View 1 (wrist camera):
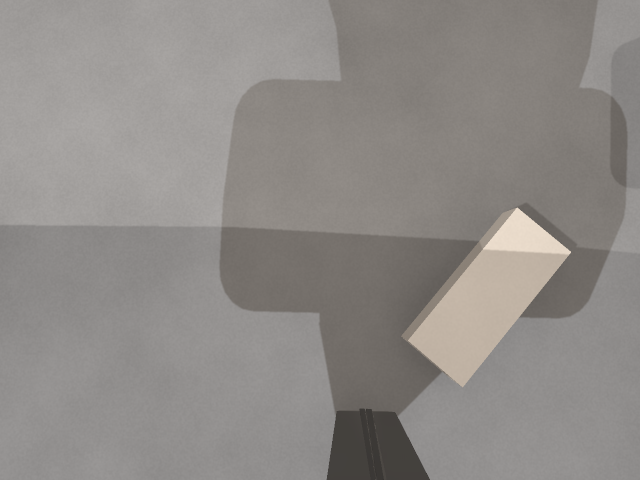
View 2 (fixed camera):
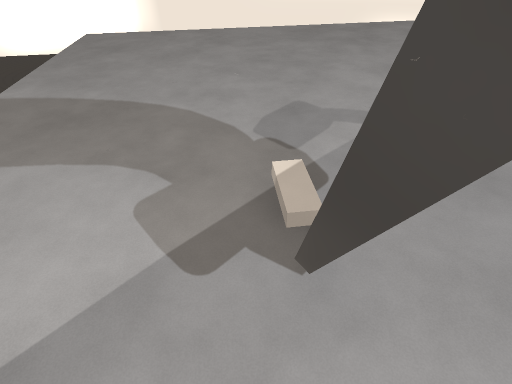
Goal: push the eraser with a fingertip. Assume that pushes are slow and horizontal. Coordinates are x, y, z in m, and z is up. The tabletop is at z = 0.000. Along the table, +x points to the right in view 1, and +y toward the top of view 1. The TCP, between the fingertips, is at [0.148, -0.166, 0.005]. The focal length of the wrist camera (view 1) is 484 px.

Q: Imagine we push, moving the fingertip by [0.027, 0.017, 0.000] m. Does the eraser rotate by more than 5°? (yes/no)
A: yes

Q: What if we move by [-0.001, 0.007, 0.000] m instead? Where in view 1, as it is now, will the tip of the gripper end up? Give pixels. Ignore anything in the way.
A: [361, 398]

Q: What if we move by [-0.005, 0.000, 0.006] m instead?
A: [348, 428]

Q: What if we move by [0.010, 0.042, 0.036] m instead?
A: [423, 272]

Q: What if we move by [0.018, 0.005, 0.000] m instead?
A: [426, 404]
